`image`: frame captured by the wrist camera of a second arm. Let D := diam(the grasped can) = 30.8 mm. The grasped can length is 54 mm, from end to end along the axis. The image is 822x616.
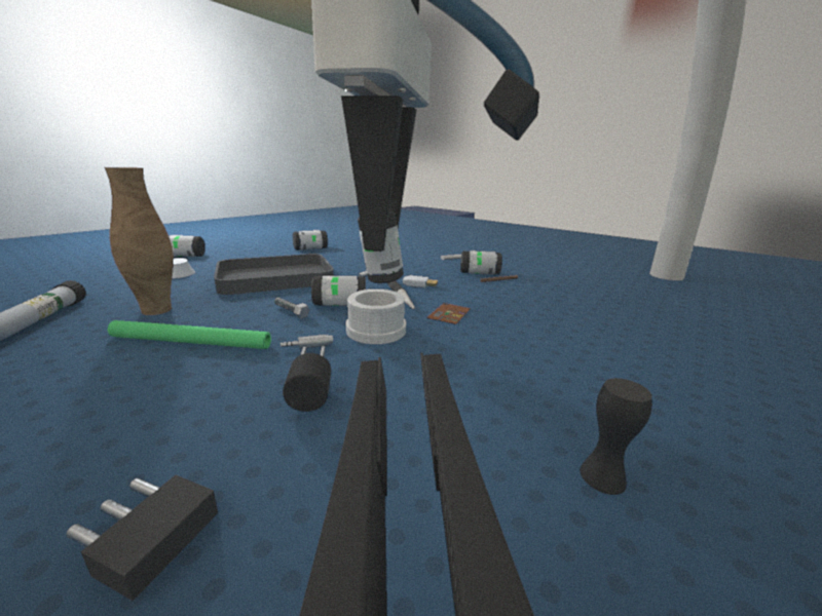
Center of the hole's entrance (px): x=376, y=298
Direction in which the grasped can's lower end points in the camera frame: [0.13, 0.92, 0.36]
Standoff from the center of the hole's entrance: 19 mm
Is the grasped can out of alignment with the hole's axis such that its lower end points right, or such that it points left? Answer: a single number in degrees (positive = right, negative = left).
9.3
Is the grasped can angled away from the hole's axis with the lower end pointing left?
No
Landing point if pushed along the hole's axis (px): x=386, y=299
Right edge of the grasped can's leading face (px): x=401, y=276
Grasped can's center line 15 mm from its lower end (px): x=383, y=261
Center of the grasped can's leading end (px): x=386, y=278
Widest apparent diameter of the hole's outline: 43 px
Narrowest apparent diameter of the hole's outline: 15 px
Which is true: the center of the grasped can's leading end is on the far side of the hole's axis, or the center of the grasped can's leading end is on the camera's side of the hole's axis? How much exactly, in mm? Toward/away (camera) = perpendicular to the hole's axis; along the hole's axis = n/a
Hard to tell from this view: probably between 10 mm to the camera's side and 2 mm to the far side. A closer look or another angle would help.
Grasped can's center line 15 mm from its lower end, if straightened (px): x=386, y=261
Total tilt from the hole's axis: 9.3 degrees
